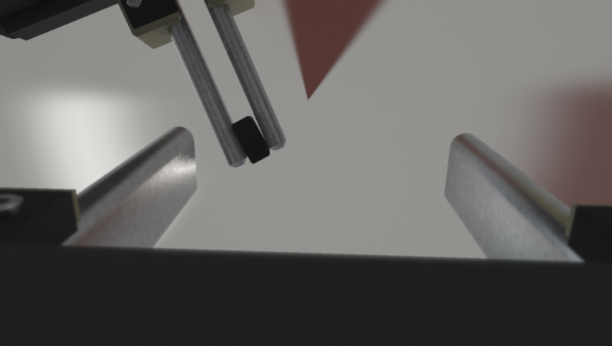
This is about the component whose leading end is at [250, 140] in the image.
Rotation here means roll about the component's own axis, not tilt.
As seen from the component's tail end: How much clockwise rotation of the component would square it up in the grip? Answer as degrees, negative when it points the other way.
-5
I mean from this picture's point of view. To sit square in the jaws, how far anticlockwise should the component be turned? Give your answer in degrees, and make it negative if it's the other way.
-5
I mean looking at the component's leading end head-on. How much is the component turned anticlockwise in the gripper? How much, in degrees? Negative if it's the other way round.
+5
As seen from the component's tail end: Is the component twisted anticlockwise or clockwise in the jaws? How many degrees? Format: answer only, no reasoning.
clockwise, 5°
